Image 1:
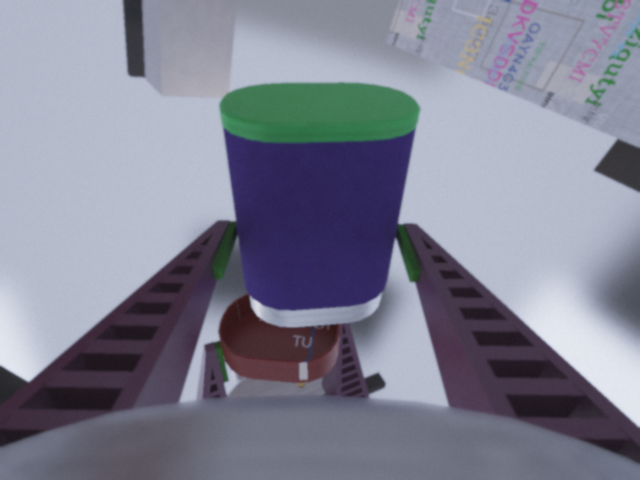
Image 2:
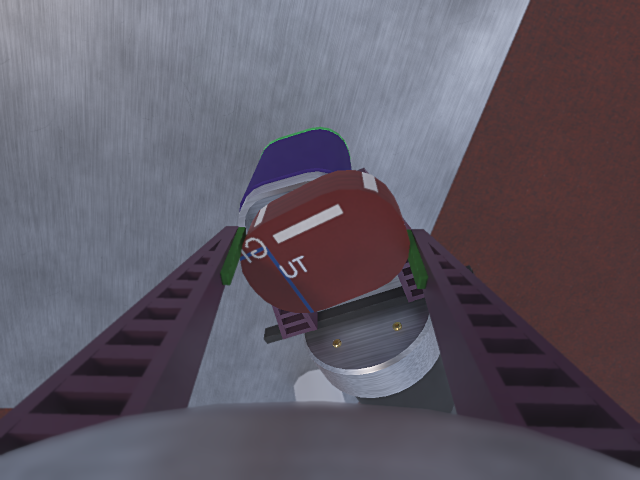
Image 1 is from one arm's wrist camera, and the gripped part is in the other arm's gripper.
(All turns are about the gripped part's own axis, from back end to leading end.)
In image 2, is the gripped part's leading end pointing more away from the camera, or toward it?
Away

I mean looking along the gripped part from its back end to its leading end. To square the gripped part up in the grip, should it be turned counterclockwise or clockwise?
Clockwise

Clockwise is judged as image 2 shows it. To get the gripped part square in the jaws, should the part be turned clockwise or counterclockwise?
Clockwise
